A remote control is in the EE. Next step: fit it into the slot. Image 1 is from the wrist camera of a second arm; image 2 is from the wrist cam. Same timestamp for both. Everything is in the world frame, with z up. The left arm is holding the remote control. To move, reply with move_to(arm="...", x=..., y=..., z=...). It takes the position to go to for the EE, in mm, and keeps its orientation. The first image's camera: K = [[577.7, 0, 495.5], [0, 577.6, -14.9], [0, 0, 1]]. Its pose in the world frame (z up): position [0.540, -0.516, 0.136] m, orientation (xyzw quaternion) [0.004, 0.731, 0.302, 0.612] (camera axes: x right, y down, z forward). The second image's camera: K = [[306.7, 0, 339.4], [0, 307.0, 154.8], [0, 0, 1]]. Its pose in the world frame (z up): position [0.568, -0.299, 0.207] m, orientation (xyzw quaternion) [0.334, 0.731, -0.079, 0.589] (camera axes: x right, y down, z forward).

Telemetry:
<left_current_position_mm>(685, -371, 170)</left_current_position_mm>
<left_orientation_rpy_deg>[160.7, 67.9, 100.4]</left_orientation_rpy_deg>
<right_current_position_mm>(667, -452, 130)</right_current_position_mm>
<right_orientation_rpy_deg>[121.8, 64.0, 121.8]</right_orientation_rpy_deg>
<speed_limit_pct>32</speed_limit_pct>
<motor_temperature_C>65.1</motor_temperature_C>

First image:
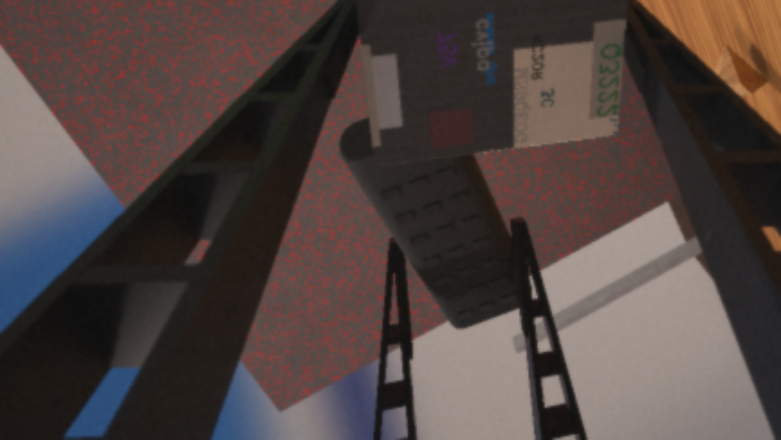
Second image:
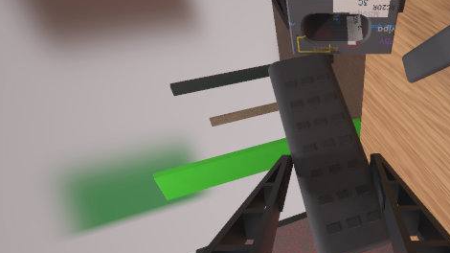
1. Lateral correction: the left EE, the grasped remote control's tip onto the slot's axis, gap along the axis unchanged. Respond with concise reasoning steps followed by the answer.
Now at (685, -371, 170)
Move by (-15, 7, -17)
x: 685 - 15 = 670
y: -371 + 7 = -364
z: 170 - 17 = 153
Final answer: move_to(arm="left", x=670, y=-364, z=153)
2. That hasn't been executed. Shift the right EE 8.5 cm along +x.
move_to(arm="right", x=752, y=-452, z=130)
